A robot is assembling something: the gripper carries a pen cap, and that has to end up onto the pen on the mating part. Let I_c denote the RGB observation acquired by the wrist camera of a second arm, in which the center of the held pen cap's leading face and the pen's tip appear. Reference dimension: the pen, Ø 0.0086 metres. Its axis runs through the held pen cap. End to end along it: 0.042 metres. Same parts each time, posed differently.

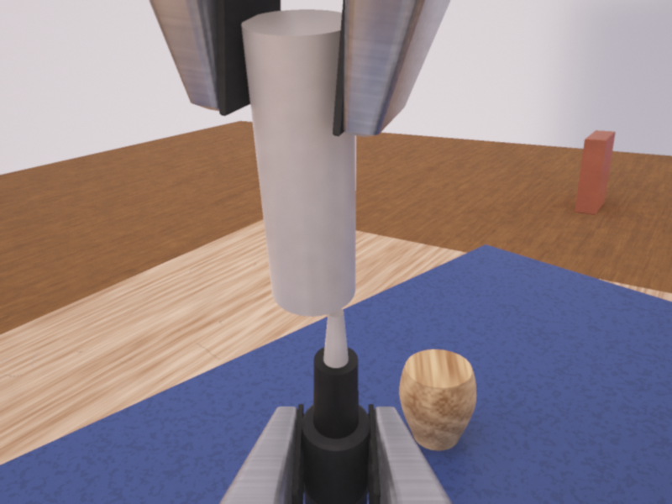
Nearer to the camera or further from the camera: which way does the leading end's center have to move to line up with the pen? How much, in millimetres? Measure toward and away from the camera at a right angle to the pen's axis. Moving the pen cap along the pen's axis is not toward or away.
nearer, 2.4 mm

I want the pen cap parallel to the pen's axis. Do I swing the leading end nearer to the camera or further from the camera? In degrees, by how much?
nearer, 4°

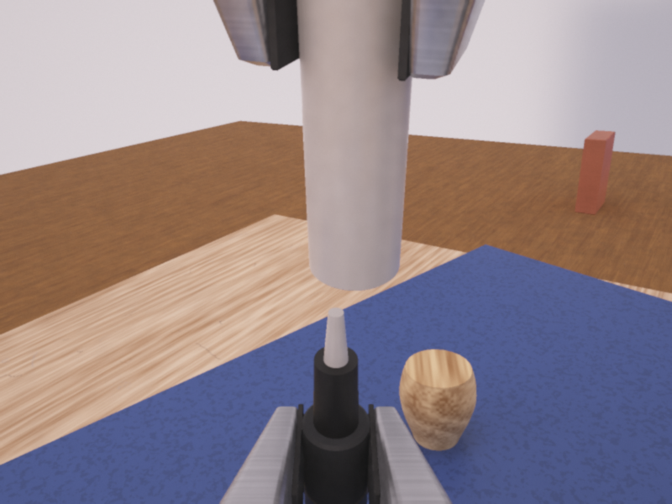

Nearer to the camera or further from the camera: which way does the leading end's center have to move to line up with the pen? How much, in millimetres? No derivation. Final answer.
further, 1.0 mm

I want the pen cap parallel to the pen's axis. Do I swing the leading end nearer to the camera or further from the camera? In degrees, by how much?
nearer, 3°

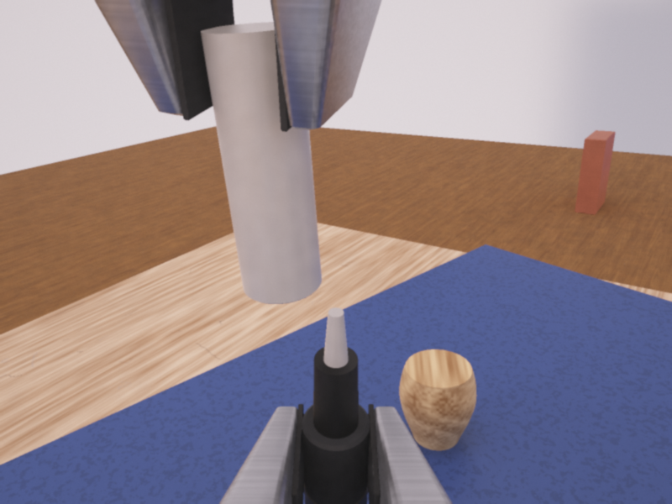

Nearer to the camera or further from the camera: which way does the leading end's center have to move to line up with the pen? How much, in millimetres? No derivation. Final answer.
nearer, 7.9 mm

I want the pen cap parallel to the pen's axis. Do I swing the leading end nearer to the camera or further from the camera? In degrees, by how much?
further, 4°

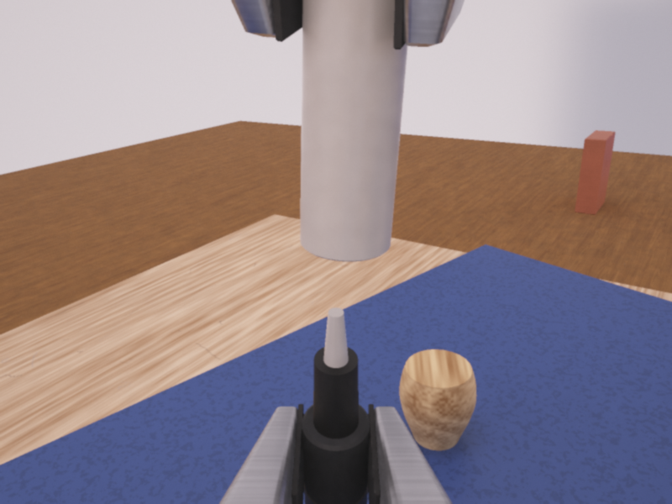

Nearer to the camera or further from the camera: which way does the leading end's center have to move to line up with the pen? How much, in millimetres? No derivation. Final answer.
nearer, 0.6 mm

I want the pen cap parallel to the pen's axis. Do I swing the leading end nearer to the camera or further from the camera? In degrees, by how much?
further, 7°
